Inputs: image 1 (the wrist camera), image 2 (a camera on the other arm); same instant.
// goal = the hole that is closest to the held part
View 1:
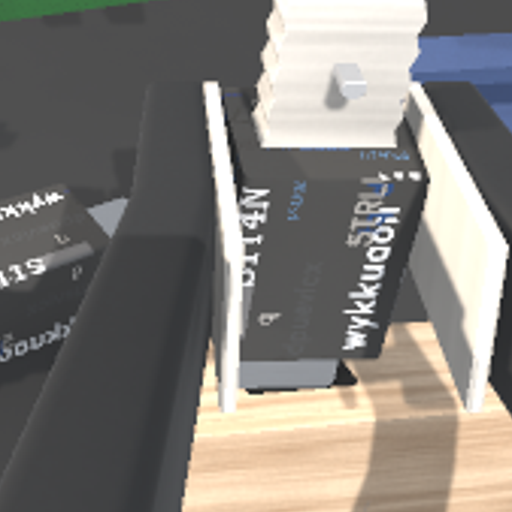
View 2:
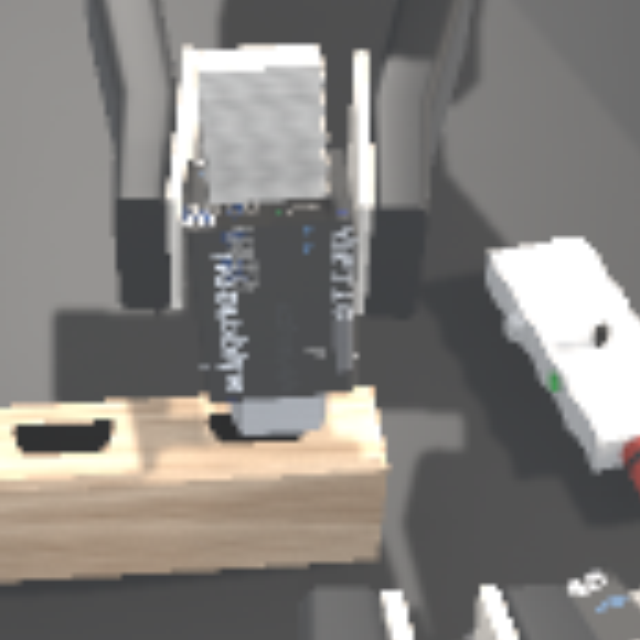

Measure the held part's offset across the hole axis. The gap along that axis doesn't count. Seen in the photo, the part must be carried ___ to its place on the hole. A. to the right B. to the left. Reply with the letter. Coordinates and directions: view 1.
A
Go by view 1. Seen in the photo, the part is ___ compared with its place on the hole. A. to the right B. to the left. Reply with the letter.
B
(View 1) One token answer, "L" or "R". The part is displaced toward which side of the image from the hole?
L
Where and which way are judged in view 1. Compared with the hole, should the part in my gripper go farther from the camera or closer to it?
It should go farther from the camera.
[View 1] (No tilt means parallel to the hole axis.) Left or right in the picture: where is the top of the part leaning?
Right
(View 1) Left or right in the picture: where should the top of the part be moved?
Left
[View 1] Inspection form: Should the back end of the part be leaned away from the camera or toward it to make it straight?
The back end should be leaned 4° away from the camera.
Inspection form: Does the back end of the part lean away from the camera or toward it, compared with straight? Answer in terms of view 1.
The back end leans 4° toward the camera.
